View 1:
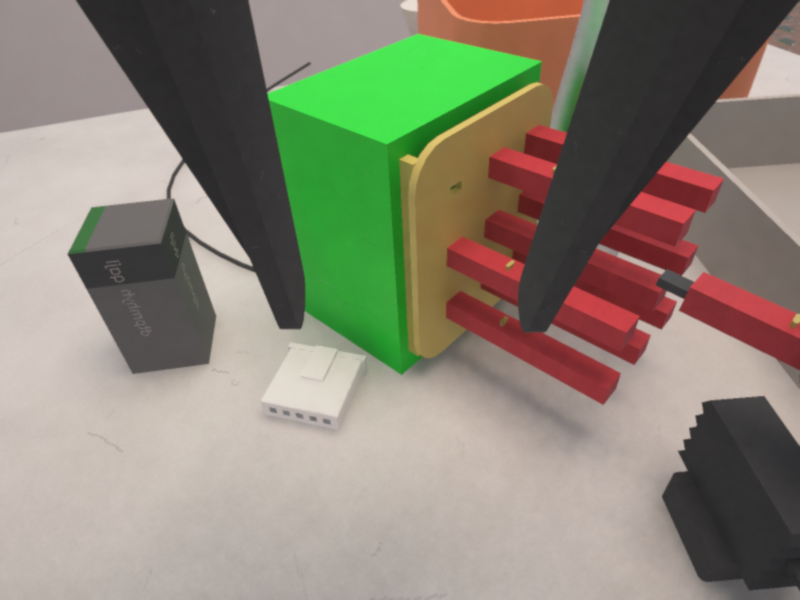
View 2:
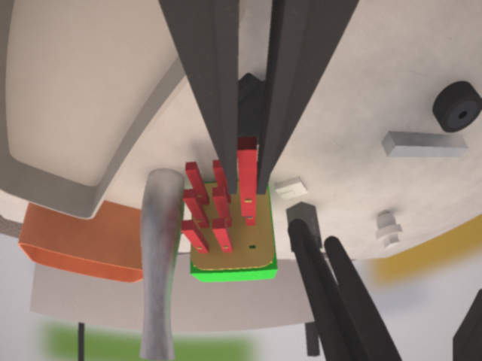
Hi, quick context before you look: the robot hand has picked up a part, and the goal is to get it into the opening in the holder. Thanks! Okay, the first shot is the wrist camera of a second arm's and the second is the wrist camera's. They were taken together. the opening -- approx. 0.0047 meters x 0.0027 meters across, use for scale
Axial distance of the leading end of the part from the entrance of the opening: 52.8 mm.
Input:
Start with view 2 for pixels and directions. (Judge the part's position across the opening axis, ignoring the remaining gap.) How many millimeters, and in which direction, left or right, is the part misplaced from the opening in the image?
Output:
1.0 mm, left
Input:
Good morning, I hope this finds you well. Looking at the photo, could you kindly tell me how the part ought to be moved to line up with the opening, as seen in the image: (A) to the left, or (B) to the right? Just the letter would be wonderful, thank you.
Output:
B
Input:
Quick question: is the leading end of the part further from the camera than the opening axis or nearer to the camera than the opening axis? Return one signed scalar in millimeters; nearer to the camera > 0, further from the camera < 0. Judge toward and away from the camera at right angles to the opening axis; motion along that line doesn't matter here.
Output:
-2.4
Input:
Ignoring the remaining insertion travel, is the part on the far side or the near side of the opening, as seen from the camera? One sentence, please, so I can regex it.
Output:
It is on the far side.
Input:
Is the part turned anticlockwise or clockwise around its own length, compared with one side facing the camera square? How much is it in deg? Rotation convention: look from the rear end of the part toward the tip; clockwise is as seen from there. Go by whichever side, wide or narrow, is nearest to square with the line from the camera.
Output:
Hard to tell from this view: probably between 23° clockwise and 21° anticlockwise. I'd look again from closer, or from another side.
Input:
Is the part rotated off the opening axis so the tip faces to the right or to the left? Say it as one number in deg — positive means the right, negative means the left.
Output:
-1
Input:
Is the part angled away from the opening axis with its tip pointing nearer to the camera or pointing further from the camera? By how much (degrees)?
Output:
nearer, 3°
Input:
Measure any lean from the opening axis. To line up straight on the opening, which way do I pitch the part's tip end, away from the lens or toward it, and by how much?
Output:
Away from the lens, 3°
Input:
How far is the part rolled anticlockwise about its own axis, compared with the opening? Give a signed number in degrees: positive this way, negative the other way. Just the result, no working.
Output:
-3
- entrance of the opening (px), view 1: (455, 188)
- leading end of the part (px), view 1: (661, 277)
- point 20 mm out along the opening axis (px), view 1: (523, 215)
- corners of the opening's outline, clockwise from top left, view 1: (450, 187), (461, 180), (461, 189), (450, 197)
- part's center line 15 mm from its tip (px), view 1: (735, 312)
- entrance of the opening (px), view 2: (252, 246)
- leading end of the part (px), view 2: (248, 216)
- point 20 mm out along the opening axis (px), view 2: (251, 238)
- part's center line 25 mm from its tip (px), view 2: (248, 191)
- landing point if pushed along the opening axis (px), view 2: (250, 243)
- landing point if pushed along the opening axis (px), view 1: (458, 195)
